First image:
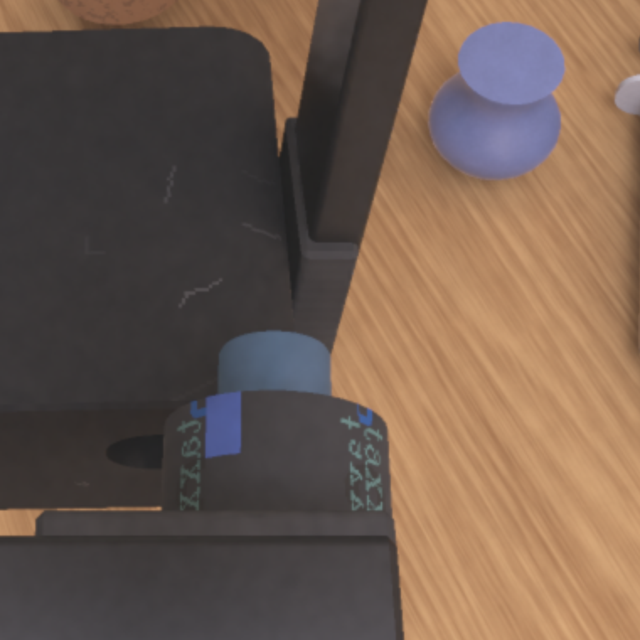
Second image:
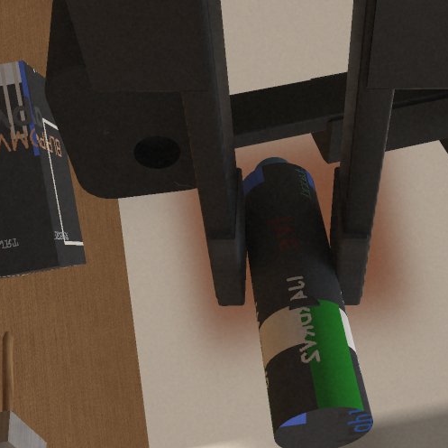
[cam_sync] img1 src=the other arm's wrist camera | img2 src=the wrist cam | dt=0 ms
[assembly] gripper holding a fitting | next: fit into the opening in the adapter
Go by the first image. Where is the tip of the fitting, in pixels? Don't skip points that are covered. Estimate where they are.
(274, 353)

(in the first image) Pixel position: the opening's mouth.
(156, 452)

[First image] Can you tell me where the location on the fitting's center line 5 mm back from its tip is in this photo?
(274, 416)

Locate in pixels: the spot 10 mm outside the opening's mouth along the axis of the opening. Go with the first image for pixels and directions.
(159, 562)

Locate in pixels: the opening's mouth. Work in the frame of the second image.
(157, 152)

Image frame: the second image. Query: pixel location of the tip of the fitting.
(272, 170)

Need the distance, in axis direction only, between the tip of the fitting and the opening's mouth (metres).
0.0006 m

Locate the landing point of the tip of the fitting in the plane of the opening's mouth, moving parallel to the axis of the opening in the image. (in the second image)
(272, 168)

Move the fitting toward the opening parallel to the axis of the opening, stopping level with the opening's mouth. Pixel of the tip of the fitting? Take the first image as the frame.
(273, 345)

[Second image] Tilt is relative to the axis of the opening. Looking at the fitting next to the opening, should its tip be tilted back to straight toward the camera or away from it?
Its tip should be tilted back toward the camera.

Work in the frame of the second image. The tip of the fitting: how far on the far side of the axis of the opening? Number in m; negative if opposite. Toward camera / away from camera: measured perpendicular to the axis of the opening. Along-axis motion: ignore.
0.0086

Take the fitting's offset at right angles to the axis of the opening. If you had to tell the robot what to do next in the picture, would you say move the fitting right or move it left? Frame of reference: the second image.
I'd say move it left.

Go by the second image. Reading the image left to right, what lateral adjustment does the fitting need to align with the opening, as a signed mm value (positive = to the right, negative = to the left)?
-23.3 mm
